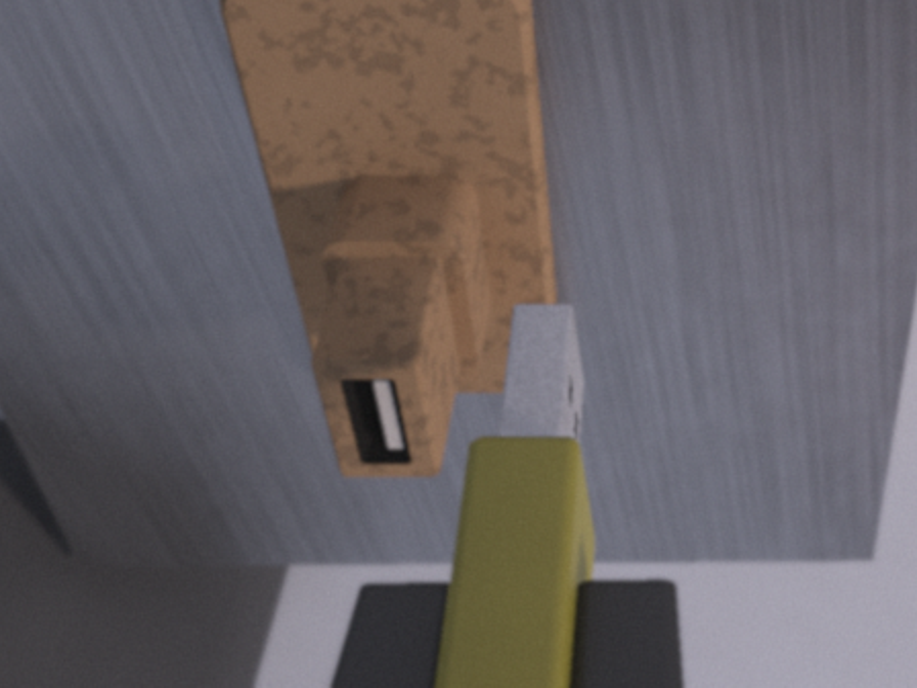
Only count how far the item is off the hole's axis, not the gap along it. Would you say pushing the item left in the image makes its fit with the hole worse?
No
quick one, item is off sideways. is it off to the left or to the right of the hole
to the right
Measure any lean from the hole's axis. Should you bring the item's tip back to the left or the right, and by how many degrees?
The right, 2.0°
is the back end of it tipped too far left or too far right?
right
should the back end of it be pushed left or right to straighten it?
left
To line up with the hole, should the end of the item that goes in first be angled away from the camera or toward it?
away
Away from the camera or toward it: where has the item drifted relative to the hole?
Toward it
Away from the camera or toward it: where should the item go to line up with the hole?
Away from it
